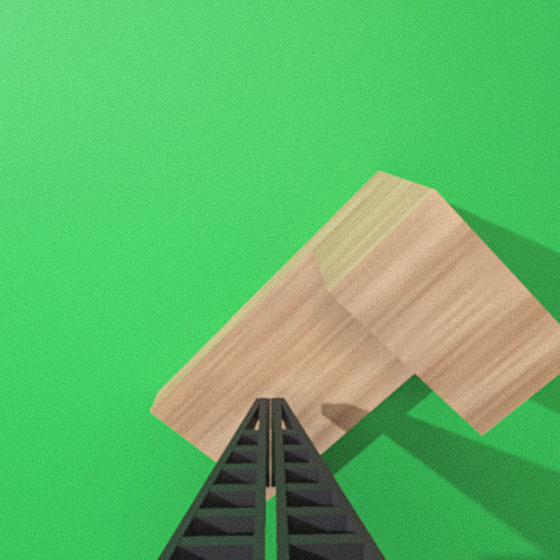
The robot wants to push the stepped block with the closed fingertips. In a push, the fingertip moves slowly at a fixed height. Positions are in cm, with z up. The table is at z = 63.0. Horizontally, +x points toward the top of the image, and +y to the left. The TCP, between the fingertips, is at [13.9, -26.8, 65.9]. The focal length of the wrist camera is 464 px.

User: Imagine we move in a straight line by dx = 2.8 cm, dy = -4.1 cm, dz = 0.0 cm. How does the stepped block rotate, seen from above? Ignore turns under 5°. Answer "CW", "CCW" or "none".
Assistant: none

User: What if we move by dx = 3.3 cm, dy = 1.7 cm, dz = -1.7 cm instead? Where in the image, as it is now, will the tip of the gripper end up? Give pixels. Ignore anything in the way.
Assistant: [215, 281]

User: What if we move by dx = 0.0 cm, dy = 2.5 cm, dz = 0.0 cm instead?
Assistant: [185, 405]
